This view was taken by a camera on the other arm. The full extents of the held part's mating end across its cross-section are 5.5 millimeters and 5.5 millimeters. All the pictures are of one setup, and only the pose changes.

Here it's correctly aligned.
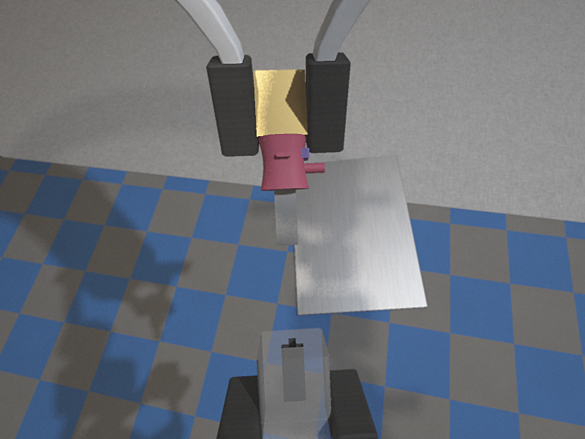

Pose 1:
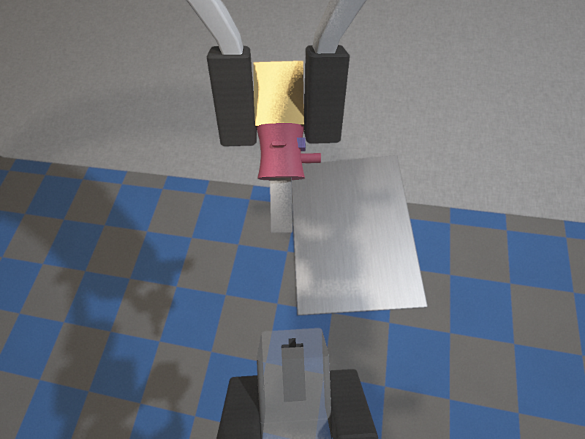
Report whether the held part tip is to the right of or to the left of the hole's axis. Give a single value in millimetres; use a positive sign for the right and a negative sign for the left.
-1.2
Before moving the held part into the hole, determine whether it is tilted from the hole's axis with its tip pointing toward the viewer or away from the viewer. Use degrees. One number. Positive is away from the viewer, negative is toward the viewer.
-1
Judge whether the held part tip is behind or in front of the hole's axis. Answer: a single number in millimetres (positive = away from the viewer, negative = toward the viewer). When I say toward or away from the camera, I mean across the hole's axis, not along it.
1.7
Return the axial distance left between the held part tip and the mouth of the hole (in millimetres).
29.9 mm

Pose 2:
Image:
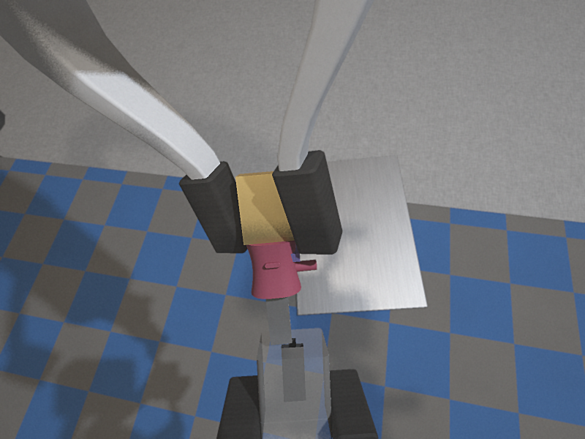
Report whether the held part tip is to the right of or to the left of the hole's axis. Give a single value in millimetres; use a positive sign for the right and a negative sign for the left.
-2.8
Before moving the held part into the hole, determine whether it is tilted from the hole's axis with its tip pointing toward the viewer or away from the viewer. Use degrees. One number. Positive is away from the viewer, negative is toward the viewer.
10
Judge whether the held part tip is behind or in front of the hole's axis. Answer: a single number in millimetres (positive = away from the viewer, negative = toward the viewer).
-1.2
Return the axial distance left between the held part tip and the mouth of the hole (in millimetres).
1.9 mm
